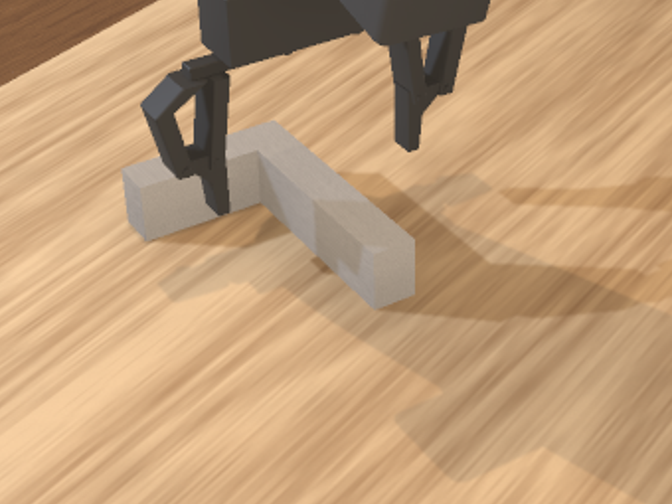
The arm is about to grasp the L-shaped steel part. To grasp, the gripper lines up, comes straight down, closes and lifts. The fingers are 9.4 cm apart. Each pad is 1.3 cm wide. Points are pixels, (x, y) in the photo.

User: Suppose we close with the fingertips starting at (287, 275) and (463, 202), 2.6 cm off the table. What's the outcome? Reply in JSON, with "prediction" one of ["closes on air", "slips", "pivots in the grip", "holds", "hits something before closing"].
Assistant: {"prediction": "pivots in the grip"}
